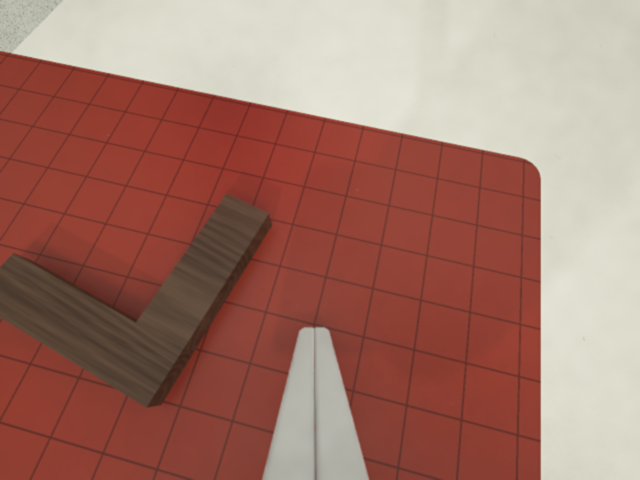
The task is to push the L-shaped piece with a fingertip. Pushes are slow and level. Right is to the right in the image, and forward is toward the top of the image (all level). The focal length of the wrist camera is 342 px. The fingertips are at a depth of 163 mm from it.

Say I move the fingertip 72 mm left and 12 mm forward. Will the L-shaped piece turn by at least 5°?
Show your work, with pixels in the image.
The push goes from (314, 330) to (167, 303).
In the image, it goes mostly left.
The center of mass is at (141, 300).
The push's line passes through the center of mass.
Pushing left, through the center of mass, slides it with almost no turn.
Answer: No.

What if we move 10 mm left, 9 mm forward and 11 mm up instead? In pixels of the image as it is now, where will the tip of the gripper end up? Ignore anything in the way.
(291, 306)
